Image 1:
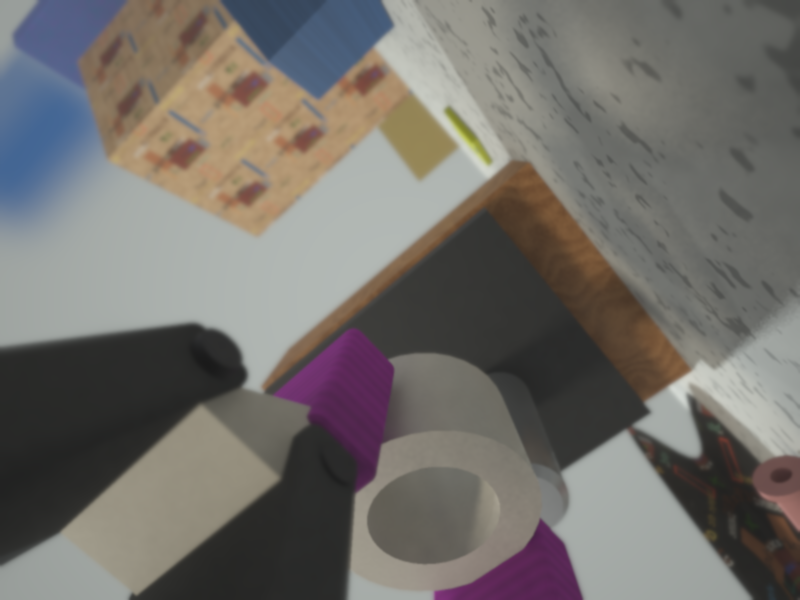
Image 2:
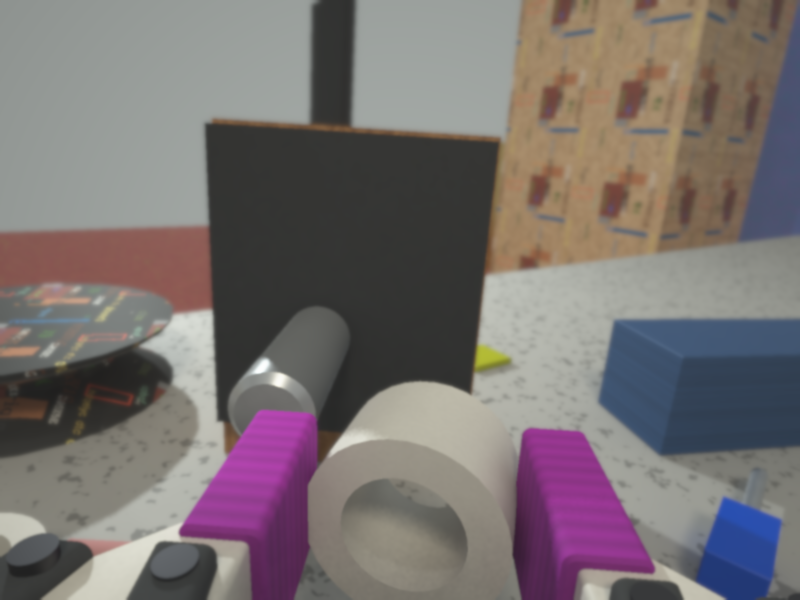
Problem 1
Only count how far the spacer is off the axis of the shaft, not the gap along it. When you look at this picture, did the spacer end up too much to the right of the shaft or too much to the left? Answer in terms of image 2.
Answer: right

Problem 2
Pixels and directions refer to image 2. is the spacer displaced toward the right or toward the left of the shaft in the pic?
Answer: toward the right

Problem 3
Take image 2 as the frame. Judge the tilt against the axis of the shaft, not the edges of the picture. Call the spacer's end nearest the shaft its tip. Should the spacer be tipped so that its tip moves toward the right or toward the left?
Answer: Its tip should move toward the left.

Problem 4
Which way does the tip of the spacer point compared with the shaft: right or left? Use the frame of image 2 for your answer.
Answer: Right
